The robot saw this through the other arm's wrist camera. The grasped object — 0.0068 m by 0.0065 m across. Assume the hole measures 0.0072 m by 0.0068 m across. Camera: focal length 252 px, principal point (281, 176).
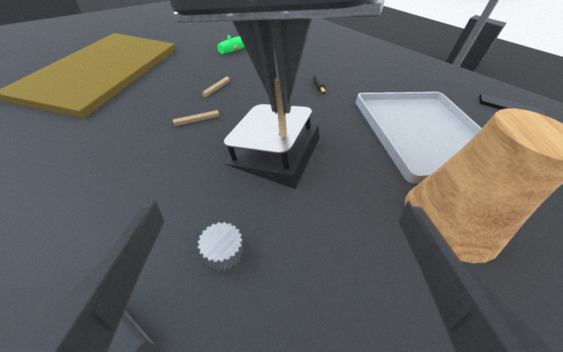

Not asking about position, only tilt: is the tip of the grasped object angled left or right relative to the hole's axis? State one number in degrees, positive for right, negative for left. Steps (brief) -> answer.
Tip at (283, 134)
30 mm back along its center line: (280, 102)
If it were straight, that would be at (278, 102)
The difference has a component of 2.5 px right
At about 1.28 px/mm, that's 2.5 / 1.28 = 2.0 mm
Its tail end leans asin(2.0 / 30) = 4° that way, so its tip points left
Answer: -4
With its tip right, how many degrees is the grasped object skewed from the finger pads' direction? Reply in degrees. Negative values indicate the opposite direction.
-2
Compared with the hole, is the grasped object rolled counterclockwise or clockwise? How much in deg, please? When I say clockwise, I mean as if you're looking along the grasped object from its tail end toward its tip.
Hard to tell from this view: somewhere between 43 degrees clockwise and 11 degrees counterclockwise. A closer look or another angle would help.
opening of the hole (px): (282, 134)
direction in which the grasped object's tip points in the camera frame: [0.07, 0.73, 0.68]
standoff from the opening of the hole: 1.3 mm
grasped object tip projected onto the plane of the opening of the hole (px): (283, 136)
